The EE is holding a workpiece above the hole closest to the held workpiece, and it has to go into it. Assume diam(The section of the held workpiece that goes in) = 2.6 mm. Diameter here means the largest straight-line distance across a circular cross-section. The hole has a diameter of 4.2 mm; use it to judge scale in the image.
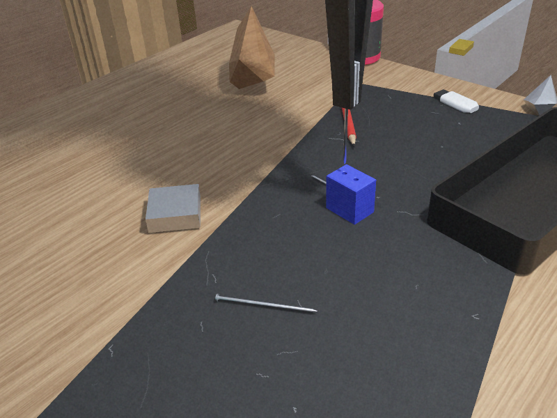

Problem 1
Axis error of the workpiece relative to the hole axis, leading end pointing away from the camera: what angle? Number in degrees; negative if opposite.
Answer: 0
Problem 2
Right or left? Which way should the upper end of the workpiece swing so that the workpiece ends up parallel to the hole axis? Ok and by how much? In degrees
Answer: 0 degrees
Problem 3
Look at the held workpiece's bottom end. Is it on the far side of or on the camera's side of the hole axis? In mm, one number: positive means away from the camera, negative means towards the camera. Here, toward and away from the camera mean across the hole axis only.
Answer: 0.0
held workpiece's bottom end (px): x=344, y=164
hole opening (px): x=344, y=172
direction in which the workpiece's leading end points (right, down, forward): [0.04, 0.79, 0.61]
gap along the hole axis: 8.7 mm
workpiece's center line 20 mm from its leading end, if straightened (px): x=345, y=142
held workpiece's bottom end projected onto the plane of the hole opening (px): x=344, y=172
